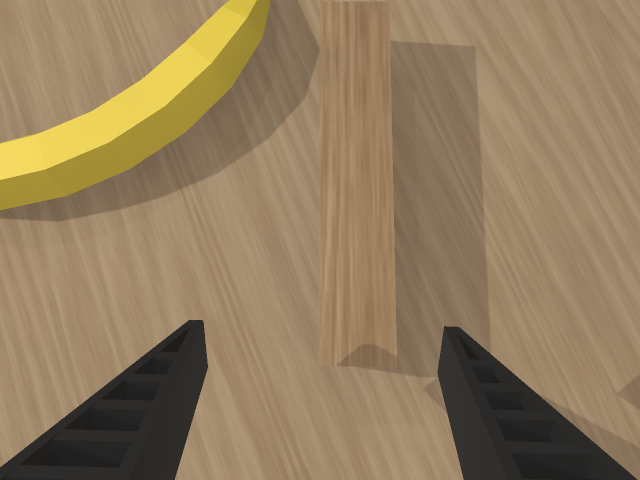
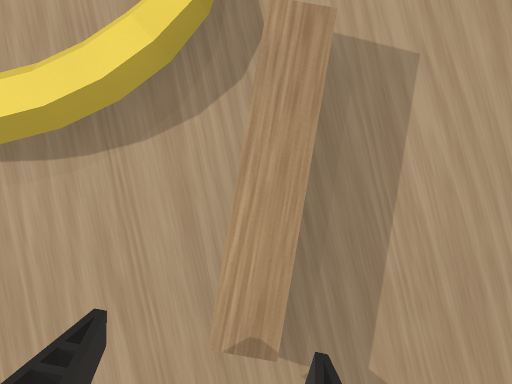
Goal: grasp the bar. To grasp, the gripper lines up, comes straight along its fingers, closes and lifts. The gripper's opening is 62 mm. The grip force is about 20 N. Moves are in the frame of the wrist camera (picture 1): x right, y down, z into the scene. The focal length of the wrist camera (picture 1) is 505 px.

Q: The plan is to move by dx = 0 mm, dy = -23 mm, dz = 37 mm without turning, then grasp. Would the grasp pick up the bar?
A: Yes.

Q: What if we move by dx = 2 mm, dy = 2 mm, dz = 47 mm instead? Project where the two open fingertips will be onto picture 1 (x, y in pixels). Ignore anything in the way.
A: [240, 322] and [413, 326]

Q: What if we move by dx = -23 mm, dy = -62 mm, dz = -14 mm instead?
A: [95, 95] and [357, 100]

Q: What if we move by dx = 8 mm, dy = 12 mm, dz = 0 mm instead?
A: [237, 388] and [472, 394]

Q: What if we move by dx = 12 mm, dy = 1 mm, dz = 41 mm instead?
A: [266, 322] and [445, 327]

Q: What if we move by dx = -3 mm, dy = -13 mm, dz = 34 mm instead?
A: [220, 284] and [406, 289]

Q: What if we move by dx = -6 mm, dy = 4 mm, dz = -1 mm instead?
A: [183, 361] and [420, 367]

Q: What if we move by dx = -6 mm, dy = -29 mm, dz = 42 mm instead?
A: [214, 235] and [393, 239]
